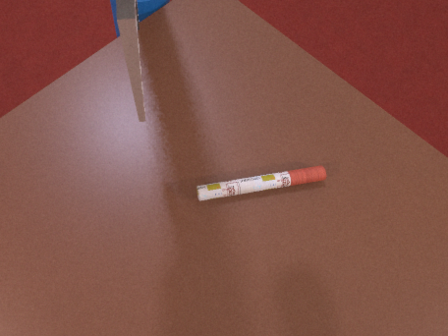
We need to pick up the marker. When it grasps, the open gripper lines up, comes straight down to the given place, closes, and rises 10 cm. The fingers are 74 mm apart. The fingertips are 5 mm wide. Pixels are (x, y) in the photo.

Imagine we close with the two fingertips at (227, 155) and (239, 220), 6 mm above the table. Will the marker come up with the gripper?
Yes
